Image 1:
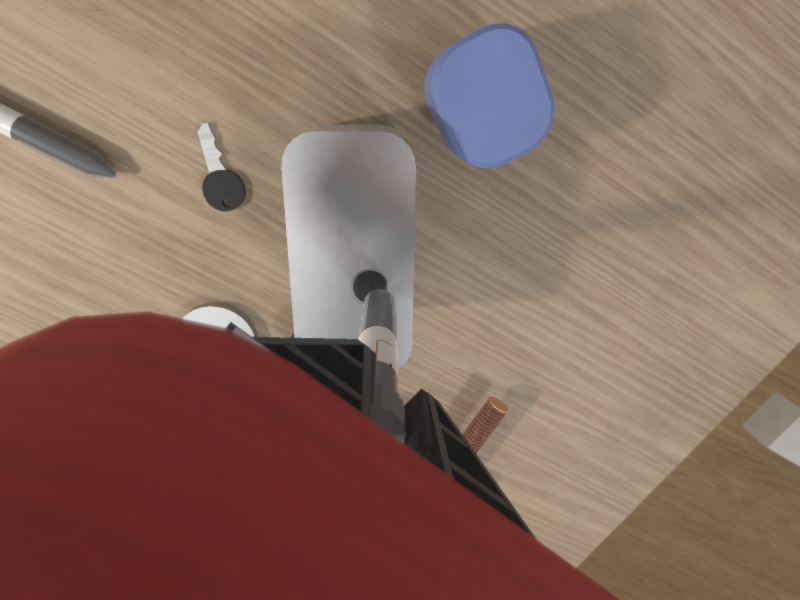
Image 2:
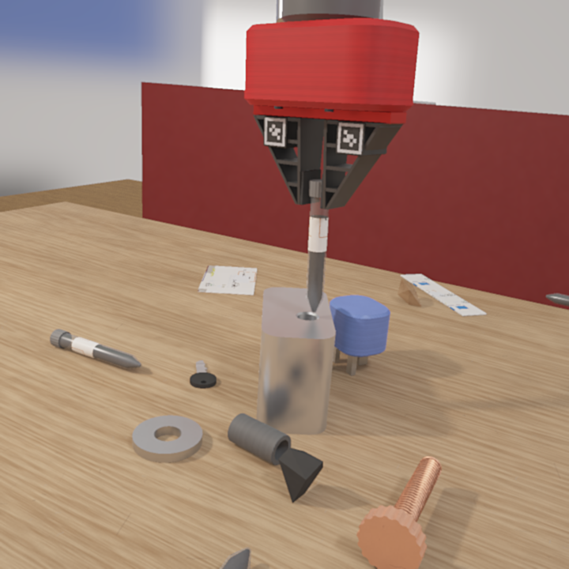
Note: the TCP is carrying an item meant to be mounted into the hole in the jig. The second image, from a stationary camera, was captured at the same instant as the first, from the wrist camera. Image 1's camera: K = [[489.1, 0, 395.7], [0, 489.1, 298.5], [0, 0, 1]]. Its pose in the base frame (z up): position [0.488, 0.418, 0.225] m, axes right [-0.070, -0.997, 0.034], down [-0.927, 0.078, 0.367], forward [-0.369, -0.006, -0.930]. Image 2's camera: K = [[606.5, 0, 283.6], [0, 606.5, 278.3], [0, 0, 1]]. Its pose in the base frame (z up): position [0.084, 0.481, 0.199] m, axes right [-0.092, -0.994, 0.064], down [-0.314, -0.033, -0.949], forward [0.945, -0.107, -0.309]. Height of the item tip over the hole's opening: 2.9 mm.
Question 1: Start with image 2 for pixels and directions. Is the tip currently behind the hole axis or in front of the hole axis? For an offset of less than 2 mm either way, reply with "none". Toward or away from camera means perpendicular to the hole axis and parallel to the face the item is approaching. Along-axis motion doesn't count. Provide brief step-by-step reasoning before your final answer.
Image 2: tip at (313, 312), hole at (307, 316)
Image 1: tip at (380, 294), hole at (370, 288)
Let g be the gap along the axis, d the offset away from image 2's camera, and s the offset to the right in image 2
s ≈ 3.7 mm
In image 2 it looks 2.3 mm out along the axis: 0.93 g + 0.36 d = 2.3
In image 1 it looks 2.0 mm out along the axis: 0.35 g - 0.94 d + 0.03 s = 2.0
Solving: g = 2.8 mm, d = -1.0 mm
So: none
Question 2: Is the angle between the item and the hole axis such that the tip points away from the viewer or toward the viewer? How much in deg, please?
toward, 1°
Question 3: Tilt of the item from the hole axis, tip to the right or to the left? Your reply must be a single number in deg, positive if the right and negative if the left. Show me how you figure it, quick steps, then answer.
Tip at (313, 312)
50 mm back along its center line: (318, 233)
If it were straight, that would be at (320, 233)
The difference has a component of 2.4 px to the left
At about 1.7 px/mm, that's 2.4 / 1.7 = 1.4 mm
Its rear end leans asin(1.4 / 50) = 2° that way, so its tip points to the right
So: 2
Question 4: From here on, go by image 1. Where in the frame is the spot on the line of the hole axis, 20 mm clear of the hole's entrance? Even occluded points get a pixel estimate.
(369, 310)
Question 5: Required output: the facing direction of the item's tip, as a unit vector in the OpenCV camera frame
[-0.01, -0.35, 0.94]
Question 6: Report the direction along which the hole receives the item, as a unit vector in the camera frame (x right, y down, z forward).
[-0.03, -0.37, 0.93]
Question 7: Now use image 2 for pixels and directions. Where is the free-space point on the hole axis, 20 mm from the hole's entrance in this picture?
(310, 285)
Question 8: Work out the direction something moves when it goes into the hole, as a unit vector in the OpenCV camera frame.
[-0.06, 0.95, 0.31]
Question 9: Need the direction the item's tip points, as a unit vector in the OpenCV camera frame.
[-0.04, 0.96, 0.29]
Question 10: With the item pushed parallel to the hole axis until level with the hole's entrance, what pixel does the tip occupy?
(313, 317)
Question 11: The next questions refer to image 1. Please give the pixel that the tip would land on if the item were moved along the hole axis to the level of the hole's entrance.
(380, 291)
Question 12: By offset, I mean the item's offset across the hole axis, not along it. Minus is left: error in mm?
3.6 mm
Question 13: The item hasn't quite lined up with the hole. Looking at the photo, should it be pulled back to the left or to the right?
It should be pulled back to the left.
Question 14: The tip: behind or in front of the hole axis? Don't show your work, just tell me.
behind
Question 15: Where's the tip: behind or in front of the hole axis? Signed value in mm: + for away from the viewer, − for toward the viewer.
1.2
